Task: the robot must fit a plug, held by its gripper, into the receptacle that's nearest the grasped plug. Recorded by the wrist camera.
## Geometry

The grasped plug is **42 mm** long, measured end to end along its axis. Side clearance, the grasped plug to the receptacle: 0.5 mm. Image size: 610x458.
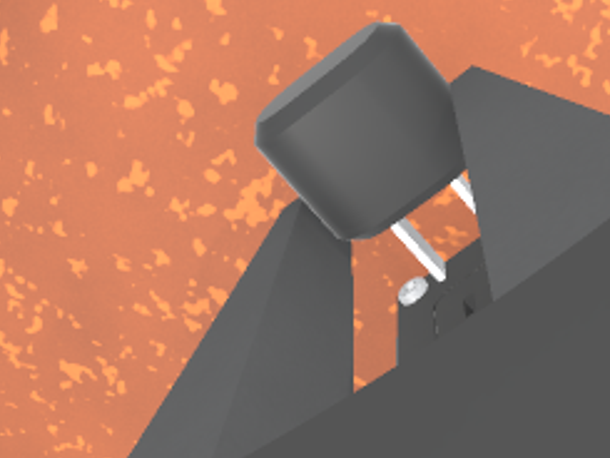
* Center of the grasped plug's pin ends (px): [471, 252]
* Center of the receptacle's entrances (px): [497, 284]
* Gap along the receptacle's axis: 8.1 mm
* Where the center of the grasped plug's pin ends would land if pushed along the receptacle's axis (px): [498, 283]
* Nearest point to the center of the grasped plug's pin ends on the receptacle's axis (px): [470, 253]
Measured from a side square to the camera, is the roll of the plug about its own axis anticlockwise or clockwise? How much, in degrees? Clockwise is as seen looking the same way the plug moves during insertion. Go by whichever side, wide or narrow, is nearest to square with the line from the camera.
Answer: Clockwise, 13°
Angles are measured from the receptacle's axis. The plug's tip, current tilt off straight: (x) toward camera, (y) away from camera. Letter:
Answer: y
